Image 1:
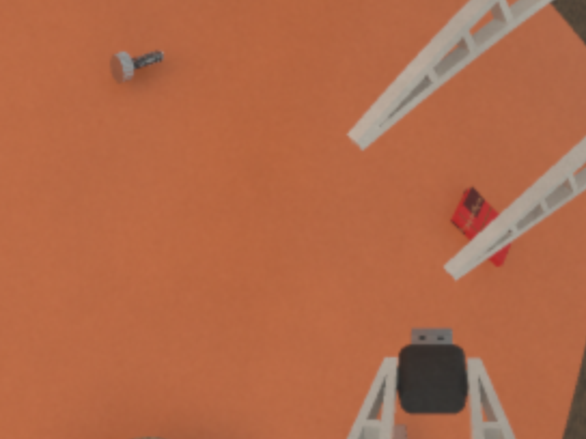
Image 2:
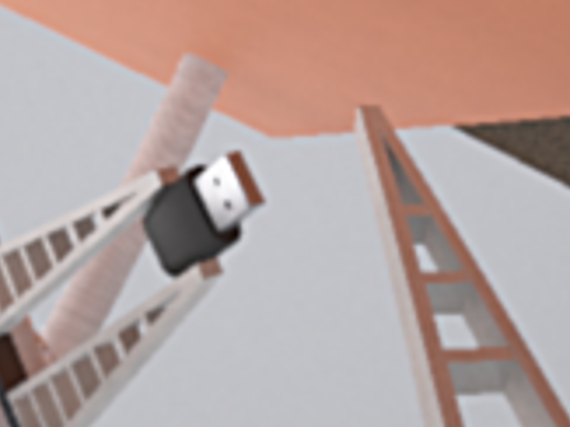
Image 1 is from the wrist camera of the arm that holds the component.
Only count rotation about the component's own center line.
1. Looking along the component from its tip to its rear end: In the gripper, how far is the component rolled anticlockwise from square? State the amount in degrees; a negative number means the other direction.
0

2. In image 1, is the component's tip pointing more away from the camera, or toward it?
away
